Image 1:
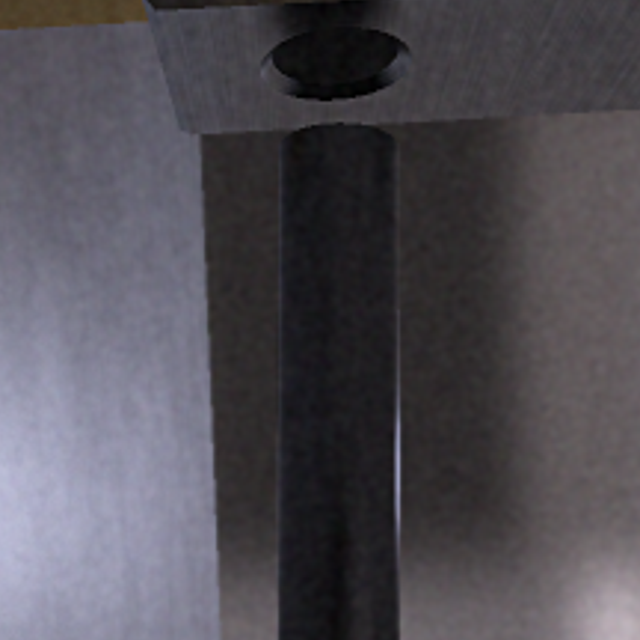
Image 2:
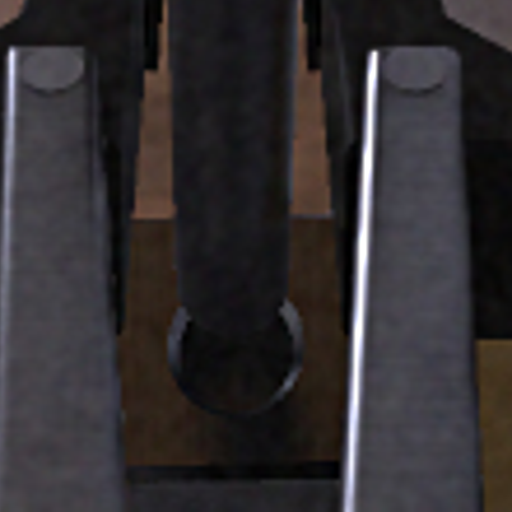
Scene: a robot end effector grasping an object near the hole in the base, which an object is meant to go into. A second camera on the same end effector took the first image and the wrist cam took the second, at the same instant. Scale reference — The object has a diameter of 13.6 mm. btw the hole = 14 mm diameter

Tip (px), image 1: (338, 149)
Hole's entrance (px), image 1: (336, 66)
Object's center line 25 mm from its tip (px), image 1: (338, 371)
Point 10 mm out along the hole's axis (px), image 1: (341, 158)
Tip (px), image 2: (232, 278)
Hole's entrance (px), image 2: (235, 344)
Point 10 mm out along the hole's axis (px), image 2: (230, 297)
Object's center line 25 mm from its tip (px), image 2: (232, 155)
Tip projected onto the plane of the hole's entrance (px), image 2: (236, 313)
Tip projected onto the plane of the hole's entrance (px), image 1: (334, 81)

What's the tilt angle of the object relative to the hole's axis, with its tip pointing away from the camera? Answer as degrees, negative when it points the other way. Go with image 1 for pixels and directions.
+2

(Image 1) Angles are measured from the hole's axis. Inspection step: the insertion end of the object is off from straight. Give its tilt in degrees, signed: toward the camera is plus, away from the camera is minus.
-2°

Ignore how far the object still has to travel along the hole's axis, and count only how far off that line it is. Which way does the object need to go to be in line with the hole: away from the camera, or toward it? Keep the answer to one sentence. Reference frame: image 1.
It needs to go toward the camera.

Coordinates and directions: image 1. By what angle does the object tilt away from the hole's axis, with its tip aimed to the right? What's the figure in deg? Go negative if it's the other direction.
+3

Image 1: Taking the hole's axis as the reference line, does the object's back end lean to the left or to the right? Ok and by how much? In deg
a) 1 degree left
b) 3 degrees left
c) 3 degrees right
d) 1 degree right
b
